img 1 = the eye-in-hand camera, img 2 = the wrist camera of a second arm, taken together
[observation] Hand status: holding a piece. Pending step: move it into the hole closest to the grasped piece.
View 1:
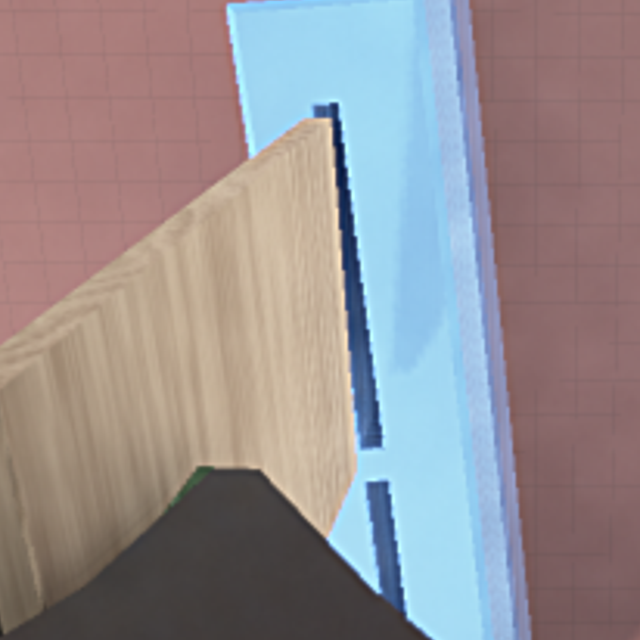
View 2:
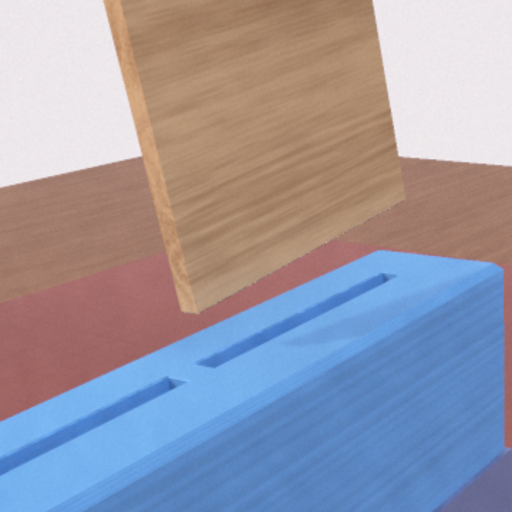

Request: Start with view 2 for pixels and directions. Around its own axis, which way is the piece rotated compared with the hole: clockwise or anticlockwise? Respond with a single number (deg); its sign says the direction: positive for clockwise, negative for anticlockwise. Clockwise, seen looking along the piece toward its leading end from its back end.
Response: 5
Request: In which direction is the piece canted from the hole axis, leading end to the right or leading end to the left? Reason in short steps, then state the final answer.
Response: Leading end at (304, 250)
30 mm back along its center line: (266, 64)
If it were straight, that would be at (292, 60)
The difference has a component of 26.4 px to the left
At about 6.6 px/mm, that's 26.4 / 6.6 = 4.0 mm
Its back end leans asin(4.0 / 30) = 8° that way, so its leading end points to the right
Answer: right
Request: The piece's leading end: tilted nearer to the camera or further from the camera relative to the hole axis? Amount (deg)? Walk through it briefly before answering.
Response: If it were straight, the piece would be seen about 76° from end-on
It's seen about 73° from end-on
Its back end leans 76 - 73 = 3° nearer to the camera, so its leading end points further from the camera
Answer: 3 deg further
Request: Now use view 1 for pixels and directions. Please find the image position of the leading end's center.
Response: (333, 306)
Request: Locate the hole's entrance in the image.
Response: (349, 283)
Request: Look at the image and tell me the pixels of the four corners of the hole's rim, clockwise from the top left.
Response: (311, 104), (338, 102), (384, 447), (359, 449)
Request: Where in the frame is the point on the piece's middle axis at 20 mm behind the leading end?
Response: (285, 379)
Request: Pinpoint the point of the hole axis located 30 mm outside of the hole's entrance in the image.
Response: (297, 358)
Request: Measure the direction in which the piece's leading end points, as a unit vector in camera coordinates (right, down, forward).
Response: [0.07, -0.35, 0.94]
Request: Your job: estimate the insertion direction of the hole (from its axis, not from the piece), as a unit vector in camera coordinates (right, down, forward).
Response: [0.00, -0.23, 0.97]
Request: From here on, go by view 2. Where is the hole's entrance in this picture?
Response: (308, 314)
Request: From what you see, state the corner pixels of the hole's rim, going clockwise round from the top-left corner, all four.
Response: (194, 363), (382, 271), (400, 274), (214, 367)
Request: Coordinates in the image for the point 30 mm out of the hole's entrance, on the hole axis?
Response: (296, 130)
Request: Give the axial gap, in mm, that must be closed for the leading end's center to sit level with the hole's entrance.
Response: 10.7 mm
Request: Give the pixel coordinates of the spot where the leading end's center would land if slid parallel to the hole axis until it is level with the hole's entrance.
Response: (308, 313)
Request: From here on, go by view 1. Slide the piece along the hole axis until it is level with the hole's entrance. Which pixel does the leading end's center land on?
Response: (349, 283)
